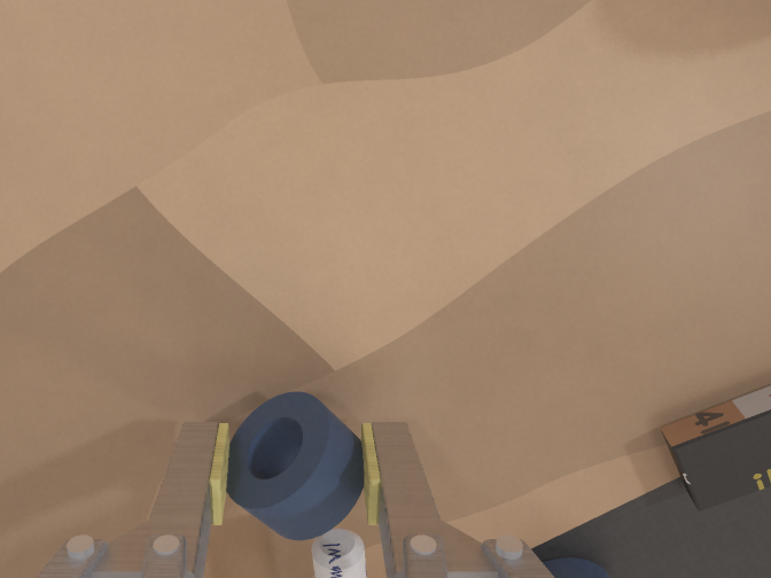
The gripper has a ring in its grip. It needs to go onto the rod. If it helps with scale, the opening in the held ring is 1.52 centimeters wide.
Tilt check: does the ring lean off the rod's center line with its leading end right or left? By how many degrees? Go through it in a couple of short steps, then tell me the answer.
Leading end at (314, 481)
10 mm back along its center line: (290, 461)
If it were straight, that would be at (310, 448)
The difference has a component of 21.7 px left
At about 4.44 px/mm, that's 21.7 / 4.44 = 4.9 mm
Its tail end leans asin(4.9 / 10) = 29° that way, so its leading end points right
Answer: 29 degrees right

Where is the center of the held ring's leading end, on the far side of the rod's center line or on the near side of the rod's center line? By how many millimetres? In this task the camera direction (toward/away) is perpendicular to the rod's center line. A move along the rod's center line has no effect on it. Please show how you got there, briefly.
Leading end at (314, 481), rod at (337, 542)
Gap along the axis ≈ 13.2 mm
Pushed straight on, it lands at (319, 522)
Its miss has a component of 22.0 px to the far side
Scale that way ≈ 3.25 px/mm
Offset = 22.0 / 3.25 = 6.8 mm
Answer: 6.8 mm to the far side

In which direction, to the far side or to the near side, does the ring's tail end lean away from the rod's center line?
near side
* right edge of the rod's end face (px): (354, 540)
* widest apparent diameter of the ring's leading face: 126 px
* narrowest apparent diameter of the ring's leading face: 89 px
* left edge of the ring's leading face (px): (264, 504)
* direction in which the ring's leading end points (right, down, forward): [0.56, 0.60, 0.57]
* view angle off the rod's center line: 42 degrees
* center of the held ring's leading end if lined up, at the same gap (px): (332, 501)
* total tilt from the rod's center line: 31 degrees
